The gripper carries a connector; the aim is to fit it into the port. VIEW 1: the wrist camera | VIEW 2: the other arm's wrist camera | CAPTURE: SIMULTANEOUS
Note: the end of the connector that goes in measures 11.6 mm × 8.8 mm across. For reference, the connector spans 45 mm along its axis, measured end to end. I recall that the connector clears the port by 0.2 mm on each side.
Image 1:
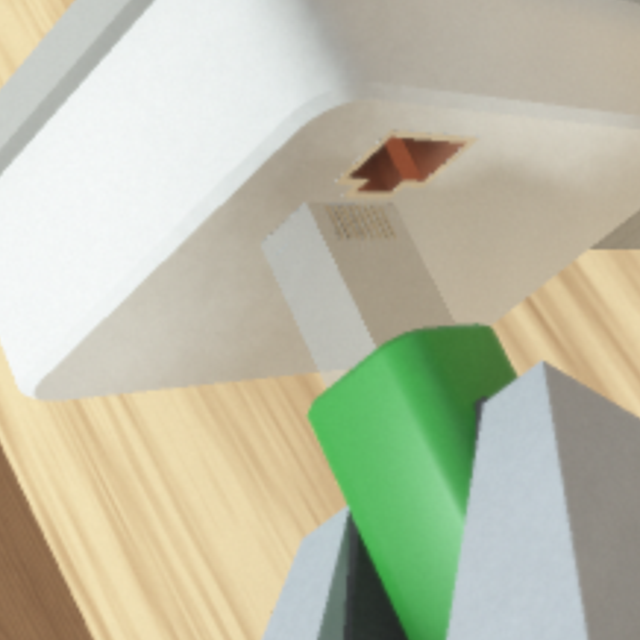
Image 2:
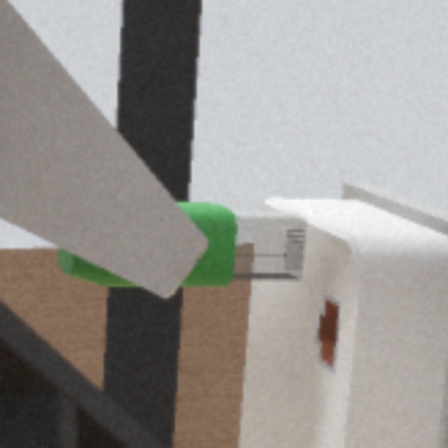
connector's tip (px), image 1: x=328, y=222
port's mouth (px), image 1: x=408, y=159
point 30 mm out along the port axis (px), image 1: x=543, y=420
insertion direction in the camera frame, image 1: [-0.45, -0.83, 0.33]
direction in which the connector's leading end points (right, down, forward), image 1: [-0.45, -0.83, 0.33]
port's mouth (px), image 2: x=329, y=333
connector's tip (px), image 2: x=299, y=246
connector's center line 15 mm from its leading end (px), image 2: x=224, y=244
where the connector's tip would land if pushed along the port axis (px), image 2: x=338, y=246
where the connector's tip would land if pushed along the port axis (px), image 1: x=292, y=149
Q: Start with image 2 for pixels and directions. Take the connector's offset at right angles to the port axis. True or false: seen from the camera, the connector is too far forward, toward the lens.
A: True
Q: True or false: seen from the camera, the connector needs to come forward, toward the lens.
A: False
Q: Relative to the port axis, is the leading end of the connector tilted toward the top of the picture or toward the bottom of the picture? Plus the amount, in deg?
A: 0°
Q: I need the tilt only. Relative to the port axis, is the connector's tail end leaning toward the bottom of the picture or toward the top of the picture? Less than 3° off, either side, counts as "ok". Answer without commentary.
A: ok
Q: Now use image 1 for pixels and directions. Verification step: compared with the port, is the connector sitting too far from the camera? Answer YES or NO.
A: NO
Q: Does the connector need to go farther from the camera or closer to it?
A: Farther from the camera, by 14 mm.
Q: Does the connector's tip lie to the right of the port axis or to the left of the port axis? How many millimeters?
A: left, 9 mm
